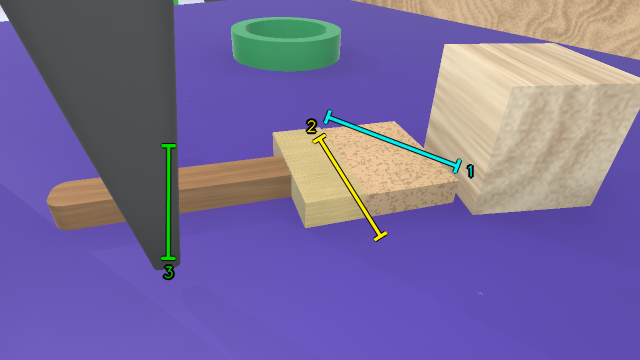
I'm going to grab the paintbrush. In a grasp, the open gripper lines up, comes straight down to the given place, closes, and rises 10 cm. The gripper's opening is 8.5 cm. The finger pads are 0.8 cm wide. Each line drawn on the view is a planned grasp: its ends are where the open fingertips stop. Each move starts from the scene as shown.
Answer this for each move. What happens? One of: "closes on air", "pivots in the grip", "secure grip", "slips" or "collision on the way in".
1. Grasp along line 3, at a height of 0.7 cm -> secure grip
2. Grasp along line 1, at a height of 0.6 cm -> collision on the way in
